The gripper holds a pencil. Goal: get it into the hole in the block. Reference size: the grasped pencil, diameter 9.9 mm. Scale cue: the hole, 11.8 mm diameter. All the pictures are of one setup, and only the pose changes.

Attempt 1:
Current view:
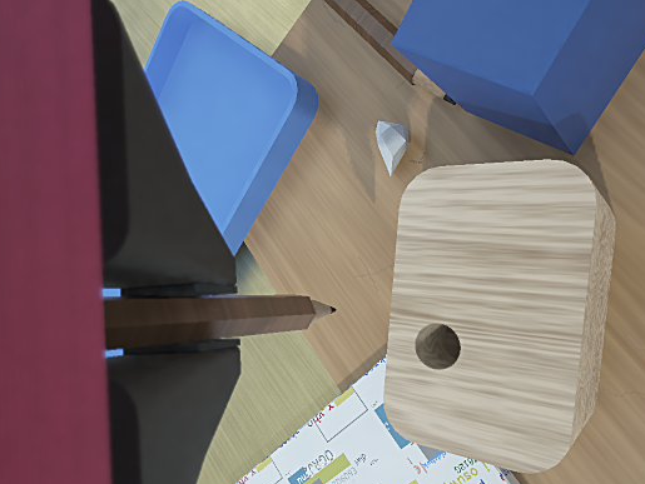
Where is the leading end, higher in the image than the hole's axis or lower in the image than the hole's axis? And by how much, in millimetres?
12.9 mm higher
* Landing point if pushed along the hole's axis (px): (335, 309)
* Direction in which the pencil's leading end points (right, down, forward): [0.60, -0.01, 0.80]

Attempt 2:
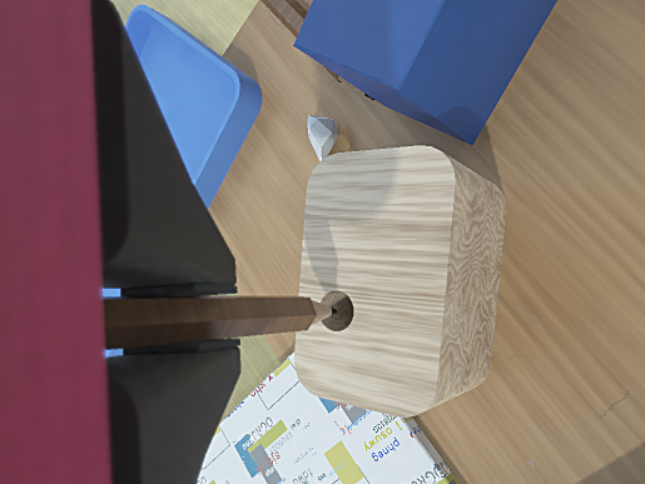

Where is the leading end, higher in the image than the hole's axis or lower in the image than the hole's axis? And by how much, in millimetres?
0.0 mm
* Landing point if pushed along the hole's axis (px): (335, 311)
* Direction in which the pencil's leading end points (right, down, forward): [0.61, -0.01, 0.80]

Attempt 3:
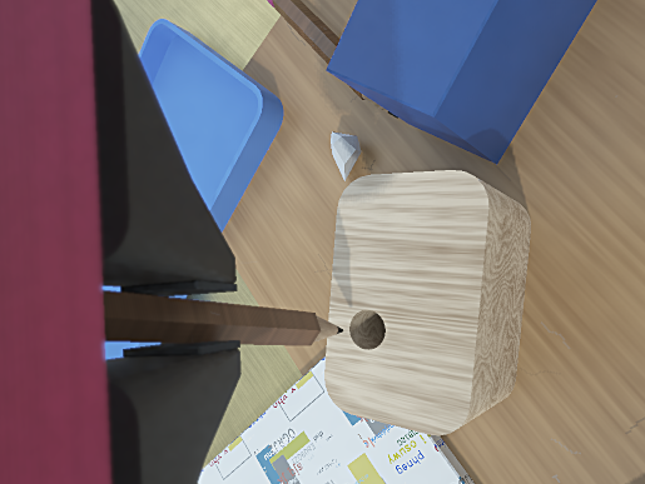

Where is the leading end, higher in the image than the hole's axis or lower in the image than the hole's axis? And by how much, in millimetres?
0.6 mm higher
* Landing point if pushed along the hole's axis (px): (356, 328)
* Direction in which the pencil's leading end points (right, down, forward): [0.64, 0.08, 0.77]

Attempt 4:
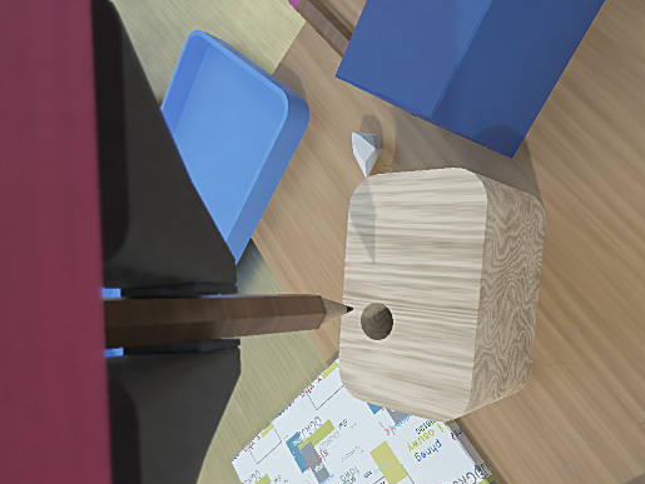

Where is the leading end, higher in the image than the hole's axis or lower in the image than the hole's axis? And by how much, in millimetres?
4.2 mm higher
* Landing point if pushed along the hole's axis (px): (385, 307)
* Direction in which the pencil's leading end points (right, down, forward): [0.69, -0.02, 0.73]

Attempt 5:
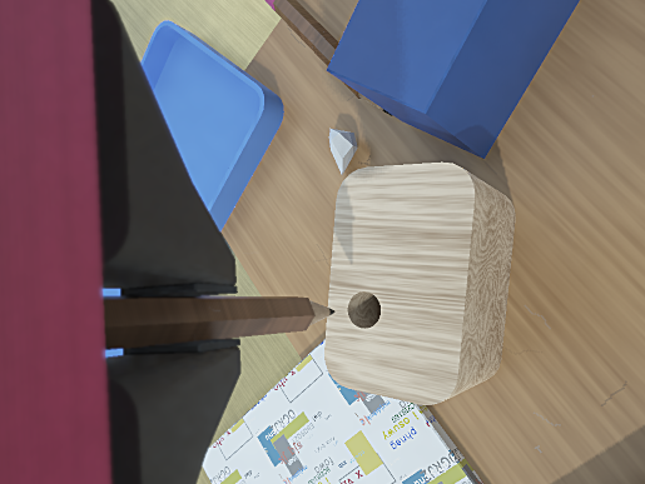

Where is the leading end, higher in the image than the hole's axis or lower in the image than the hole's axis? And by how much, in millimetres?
0.0 mm
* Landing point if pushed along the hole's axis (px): (364, 310)
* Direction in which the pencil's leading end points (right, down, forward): [0.59, 0.00, 0.80]

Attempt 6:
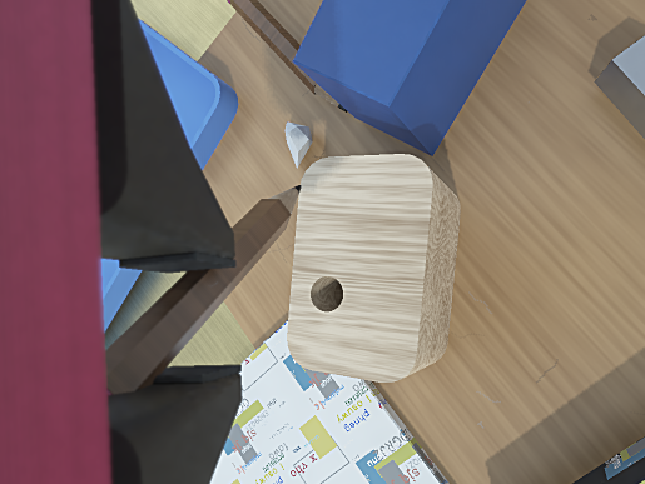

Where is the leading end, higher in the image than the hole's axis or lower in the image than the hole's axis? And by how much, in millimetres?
29.9 mm higher
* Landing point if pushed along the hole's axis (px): (337, 203)
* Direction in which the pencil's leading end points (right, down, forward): [0.41, -0.57, 0.71]
